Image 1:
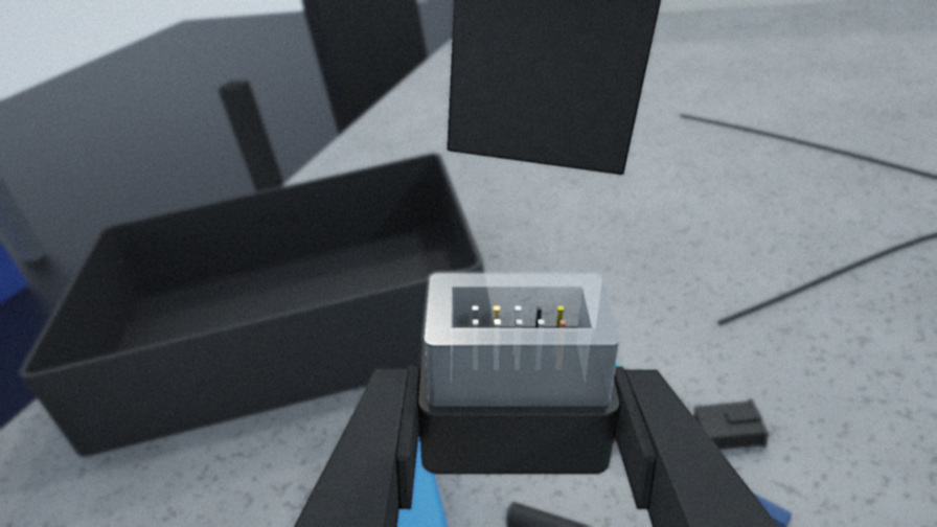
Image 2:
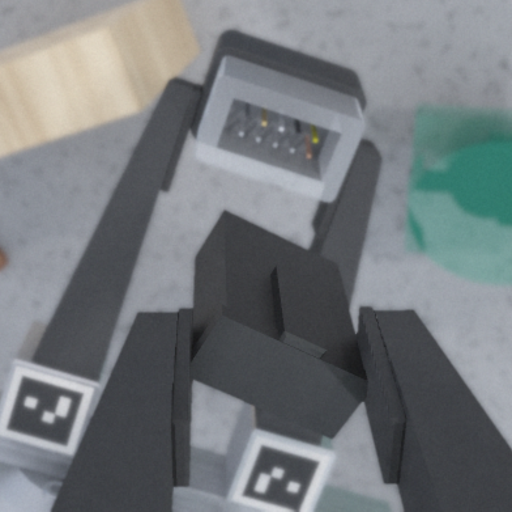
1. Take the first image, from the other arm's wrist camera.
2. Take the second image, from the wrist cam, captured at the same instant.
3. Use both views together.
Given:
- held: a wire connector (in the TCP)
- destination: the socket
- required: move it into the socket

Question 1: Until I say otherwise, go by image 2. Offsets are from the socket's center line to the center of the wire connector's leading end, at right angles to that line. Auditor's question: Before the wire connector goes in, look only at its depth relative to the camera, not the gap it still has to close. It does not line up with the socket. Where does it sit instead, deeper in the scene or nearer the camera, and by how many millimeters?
Deeper in the scene, 6.8 mm
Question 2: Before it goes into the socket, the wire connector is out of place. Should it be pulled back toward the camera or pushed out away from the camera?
Pulled back
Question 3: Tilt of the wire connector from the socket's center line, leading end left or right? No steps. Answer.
Left
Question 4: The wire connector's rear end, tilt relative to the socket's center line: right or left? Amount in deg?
Right, 3°
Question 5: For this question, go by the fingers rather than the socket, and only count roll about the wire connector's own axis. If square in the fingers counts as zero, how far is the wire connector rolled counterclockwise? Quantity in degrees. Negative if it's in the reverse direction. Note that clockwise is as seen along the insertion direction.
-29
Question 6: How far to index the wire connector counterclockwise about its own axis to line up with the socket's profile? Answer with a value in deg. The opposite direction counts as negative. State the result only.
11
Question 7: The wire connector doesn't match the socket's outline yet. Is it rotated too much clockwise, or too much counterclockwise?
It's rotated too much clockwise.
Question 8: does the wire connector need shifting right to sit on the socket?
yes
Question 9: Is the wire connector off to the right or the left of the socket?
It's off to the left.
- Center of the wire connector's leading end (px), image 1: [537, 147]
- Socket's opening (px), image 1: [519, 306]
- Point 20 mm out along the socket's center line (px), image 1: [526, 175]
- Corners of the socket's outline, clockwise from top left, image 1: [451, 286], [582, 286], [592, 328], [450, 328]
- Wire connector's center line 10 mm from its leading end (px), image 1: [549, 53]
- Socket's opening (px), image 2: [278, 140]
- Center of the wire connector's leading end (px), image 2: [266, 259]
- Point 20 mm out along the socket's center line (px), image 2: [280, 193]
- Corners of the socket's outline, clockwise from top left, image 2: [233, 97], [341, 133], [321, 181], [216, 147]
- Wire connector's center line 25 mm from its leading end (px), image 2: [279, 377]
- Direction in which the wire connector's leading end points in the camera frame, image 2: [-0.02, -0.42, 0.91]
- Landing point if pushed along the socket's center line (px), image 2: [266, 178]
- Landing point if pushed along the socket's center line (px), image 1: [525, 340]
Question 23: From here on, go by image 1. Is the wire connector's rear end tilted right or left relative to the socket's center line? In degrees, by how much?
Right, 4°
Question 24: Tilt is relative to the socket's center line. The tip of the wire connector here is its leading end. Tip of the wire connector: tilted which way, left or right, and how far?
4° to the left
